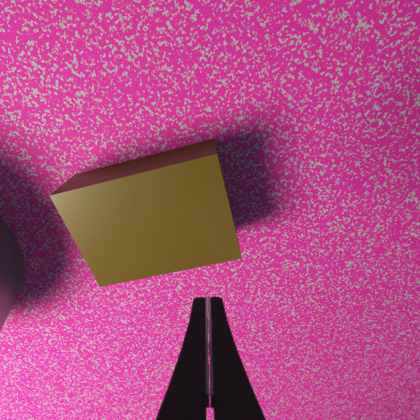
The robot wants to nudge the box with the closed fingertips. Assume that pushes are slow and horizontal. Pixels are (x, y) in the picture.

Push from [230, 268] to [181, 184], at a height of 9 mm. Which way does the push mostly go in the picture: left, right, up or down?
up

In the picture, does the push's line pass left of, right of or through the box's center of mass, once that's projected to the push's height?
Right of it

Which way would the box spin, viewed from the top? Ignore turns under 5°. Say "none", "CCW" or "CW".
CCW
